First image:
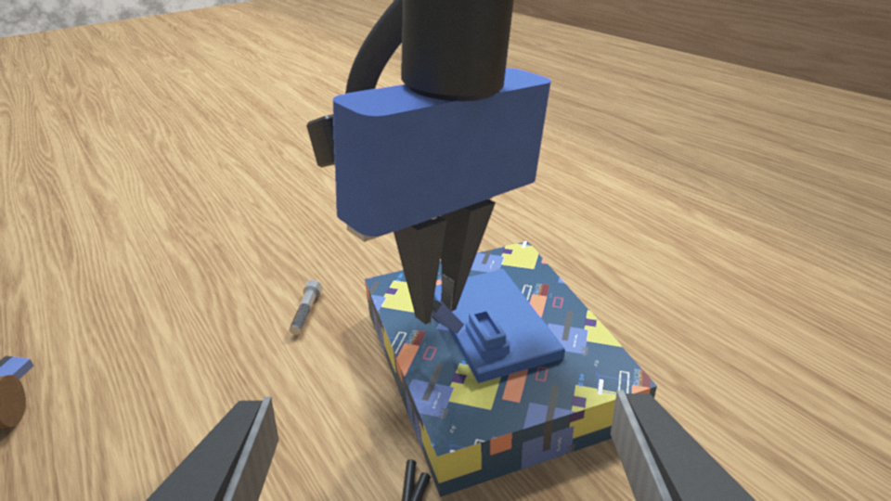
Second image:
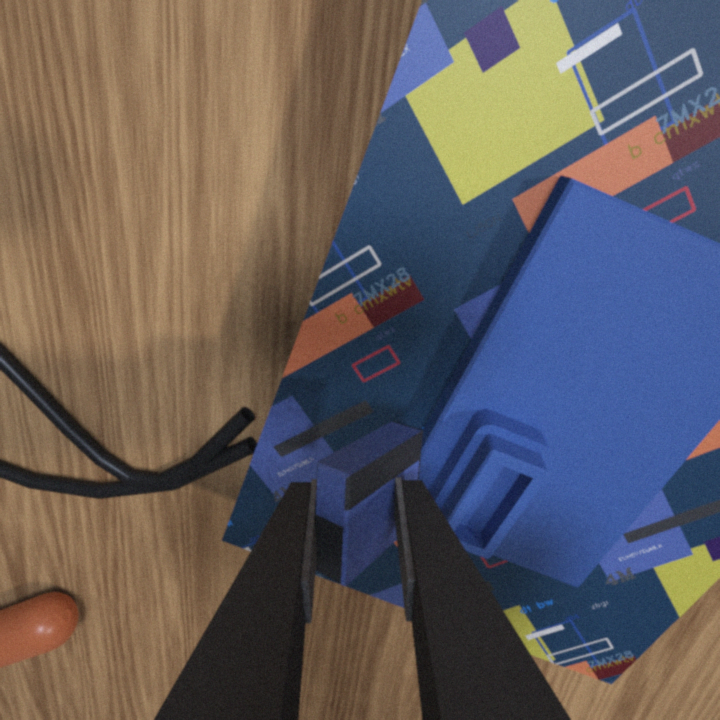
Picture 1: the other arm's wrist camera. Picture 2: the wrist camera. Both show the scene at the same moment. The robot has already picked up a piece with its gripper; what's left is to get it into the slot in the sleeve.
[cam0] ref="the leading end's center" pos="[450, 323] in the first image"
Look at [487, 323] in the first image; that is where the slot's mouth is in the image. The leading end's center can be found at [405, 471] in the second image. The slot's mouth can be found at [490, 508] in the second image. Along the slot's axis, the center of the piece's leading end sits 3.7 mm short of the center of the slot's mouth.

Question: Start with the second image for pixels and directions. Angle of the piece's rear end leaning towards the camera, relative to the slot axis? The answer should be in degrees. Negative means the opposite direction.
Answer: 15

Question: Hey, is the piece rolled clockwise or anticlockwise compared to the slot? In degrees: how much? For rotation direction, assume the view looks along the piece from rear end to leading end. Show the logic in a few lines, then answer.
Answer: Across its leading end, its midline runs from [393, 467] to [417, 476]
Matched to the slot, that would run from [394, 462] to [416, 480]
So it's rolled about 22° anticlockwise
=> 22° anticlockwise

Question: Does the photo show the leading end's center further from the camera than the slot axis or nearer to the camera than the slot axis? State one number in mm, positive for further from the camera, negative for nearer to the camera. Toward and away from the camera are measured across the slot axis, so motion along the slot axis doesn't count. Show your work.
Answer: The second image: leading end at [405, 471], slot at [490, 508]
The first image: leading end at [450, 323], slot at [487, 323]
Let g be the gap along the axis, d the offset away from the second image's camera, and s the offset to the right in the second image
s ≈ -14.9 mm
In the second image it looks -8.4 mm out along the axis: 0.66 g + 0.75 d + 0.08 s = -8.4
In the first image it looks 0.0 mm out along the axis: 0.76 g - 0.38 d + 0.52 s = 0.0
Solving: g = 3.7 mm, d = -12.9 mm
=> -12.9

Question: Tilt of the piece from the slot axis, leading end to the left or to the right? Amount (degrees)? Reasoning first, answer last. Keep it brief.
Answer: Leading end at [405, 471]
20 mm back along its center line: [337, 520]
If it were straight, that would be at [404, 556]
The difference has a component of 63.4 px to the left
At about 6.74 px/mm, that's 63.4 / 6.74 = 9.4 mm
Its rear end leans asin(9.4 / 20) = 28° that way, so its leading end points to the right
=> 28° right

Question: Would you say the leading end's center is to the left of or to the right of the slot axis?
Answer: Left

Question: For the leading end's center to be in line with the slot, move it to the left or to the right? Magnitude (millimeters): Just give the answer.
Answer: 14.9 mm right
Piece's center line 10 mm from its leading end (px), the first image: [440, 313]
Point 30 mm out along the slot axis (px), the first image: [487, 277]
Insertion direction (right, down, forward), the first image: [0.04, 0.83, 0.55]
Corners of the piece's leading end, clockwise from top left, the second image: [396, 423], [421, 431], [413, 518], [390, 508]
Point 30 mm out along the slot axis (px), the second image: [522, 656]
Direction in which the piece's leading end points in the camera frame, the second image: [0.58, -0.18, 0.79]
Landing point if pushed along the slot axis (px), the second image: [405, 459]
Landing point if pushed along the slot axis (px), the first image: [450, 328]

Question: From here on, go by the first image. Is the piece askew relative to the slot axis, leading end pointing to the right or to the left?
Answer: Right
